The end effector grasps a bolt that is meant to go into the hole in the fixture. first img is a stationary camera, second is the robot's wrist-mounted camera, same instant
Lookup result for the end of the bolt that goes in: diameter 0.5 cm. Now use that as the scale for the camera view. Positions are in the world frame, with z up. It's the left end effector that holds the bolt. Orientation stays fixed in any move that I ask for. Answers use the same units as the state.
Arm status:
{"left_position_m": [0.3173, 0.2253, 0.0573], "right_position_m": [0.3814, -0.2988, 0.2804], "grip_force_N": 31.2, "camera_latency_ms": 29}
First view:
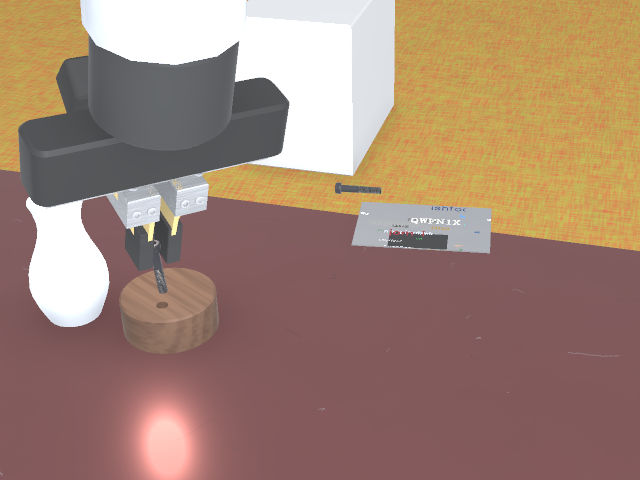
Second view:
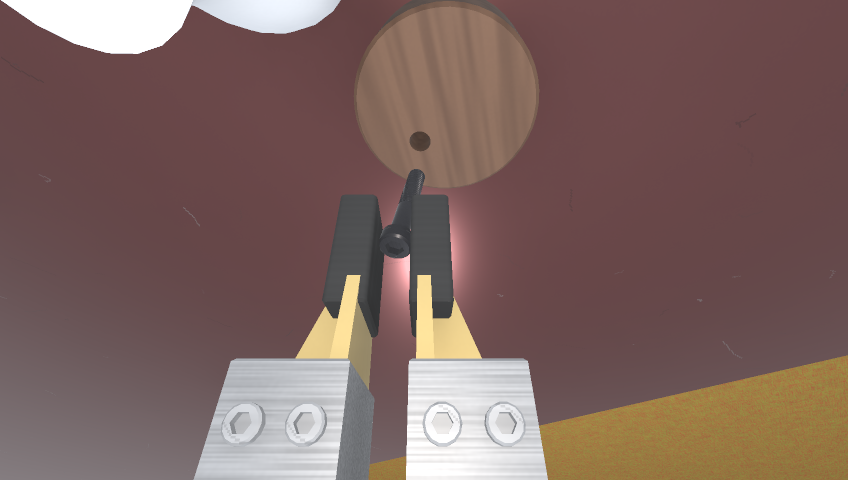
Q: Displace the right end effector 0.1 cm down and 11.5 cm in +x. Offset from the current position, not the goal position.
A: [0.1150, 0.0000, -0.0010]
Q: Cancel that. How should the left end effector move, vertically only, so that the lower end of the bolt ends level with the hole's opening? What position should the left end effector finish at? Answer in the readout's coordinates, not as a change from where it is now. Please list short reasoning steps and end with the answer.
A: Now at [0.3173, 0.2253, 0.0573]
Move by [0.0000, 0.0000, -0.0121]
x: 0.3173 + 0.0000 = 0.3173
y: 0.2253 + 0.0000 = 0.2253
z: 0.0573 - 0.0121 = 0.0452
So: [0.3173, 0.2253, 0.0452]
